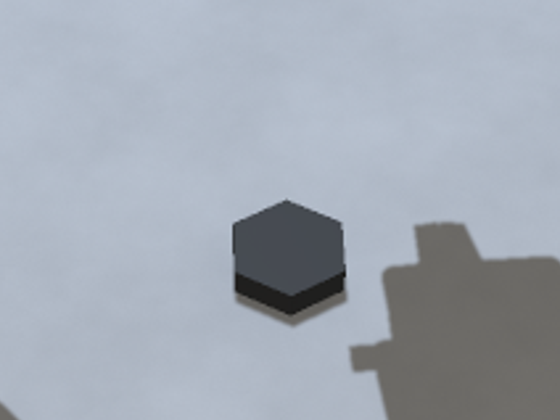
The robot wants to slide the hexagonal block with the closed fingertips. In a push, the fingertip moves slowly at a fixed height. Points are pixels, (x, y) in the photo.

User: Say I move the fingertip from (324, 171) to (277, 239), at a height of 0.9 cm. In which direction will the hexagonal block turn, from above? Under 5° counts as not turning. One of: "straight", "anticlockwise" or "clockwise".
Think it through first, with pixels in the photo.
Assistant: In the photo, it goes mostly down.
The center of mass is at (288, 256).
The push's line passes left of the center of mass.
Pushing down, left of the center of mass, turns it counterclockwise.
Answer: anticlockwise
